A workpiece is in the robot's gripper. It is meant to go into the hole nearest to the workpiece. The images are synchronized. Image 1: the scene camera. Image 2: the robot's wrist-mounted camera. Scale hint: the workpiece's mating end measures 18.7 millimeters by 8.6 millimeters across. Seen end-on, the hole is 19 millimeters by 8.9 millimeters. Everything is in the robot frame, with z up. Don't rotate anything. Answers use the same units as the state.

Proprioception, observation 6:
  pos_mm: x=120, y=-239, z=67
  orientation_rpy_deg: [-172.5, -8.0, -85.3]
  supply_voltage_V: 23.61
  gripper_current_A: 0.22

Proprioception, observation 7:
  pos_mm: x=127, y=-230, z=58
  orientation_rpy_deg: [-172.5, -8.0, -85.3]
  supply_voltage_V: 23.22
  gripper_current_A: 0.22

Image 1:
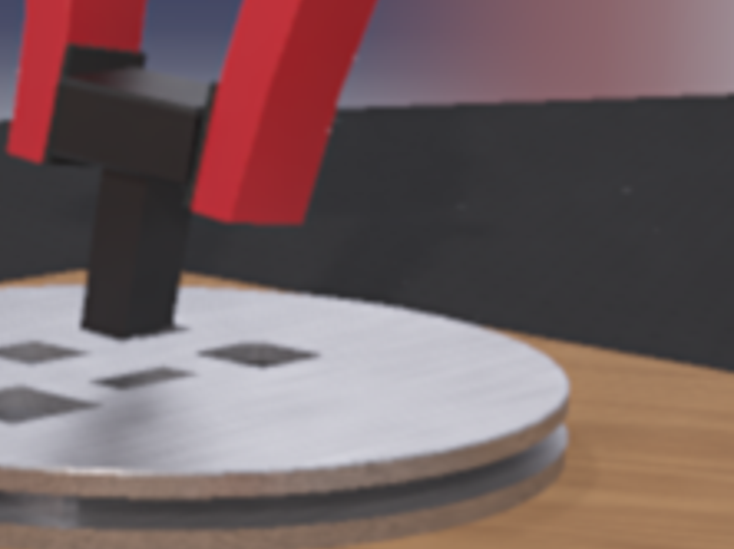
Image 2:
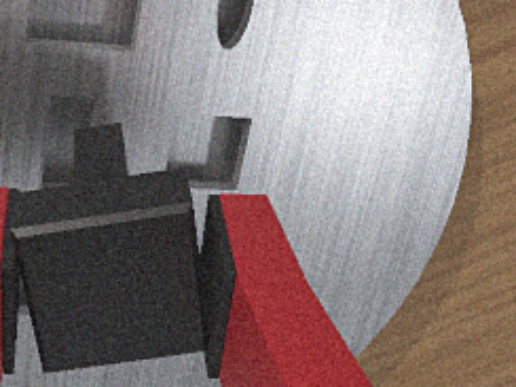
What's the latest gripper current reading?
0.22 A
